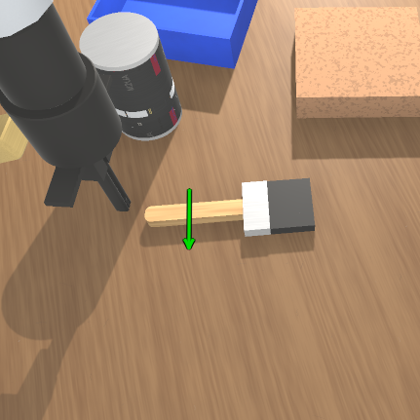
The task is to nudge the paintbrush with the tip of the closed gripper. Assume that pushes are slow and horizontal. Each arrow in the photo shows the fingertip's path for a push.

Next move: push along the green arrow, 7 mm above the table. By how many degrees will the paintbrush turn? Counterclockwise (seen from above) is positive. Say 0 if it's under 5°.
32
